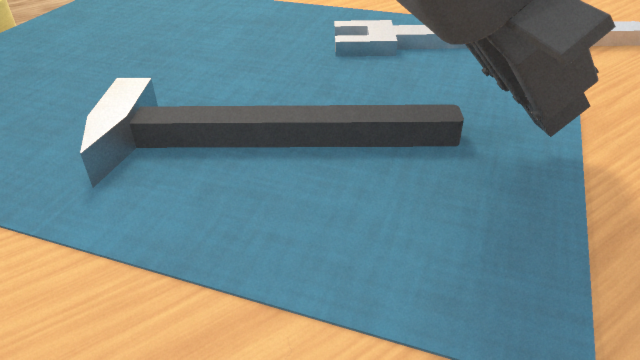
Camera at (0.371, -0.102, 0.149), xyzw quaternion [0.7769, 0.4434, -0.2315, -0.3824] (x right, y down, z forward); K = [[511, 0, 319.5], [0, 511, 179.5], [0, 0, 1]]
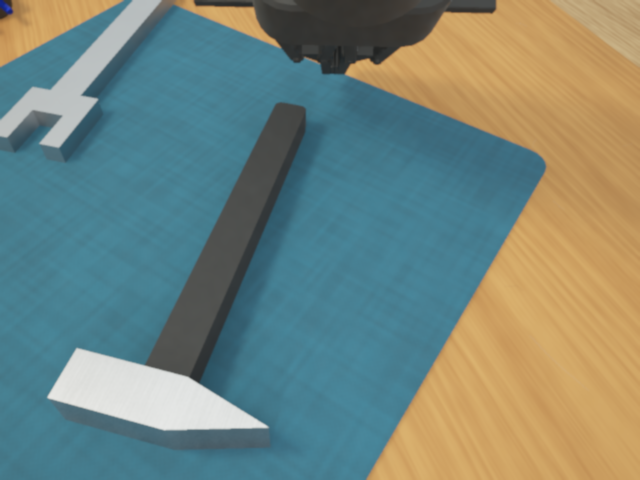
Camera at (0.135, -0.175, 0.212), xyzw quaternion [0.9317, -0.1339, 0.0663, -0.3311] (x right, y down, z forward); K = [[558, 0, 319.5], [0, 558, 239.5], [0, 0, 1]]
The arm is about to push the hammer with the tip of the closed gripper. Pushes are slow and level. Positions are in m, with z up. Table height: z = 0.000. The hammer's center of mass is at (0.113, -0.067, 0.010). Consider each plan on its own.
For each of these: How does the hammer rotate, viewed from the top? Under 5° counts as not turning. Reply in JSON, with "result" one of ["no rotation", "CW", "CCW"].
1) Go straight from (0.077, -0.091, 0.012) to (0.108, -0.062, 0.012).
{"result": "CW"}
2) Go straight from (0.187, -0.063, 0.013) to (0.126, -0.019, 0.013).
{"result": "CCW"}
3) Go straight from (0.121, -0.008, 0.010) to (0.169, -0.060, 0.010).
{"result": "CW"}
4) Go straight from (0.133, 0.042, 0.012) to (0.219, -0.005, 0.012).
{"result": "CW"}
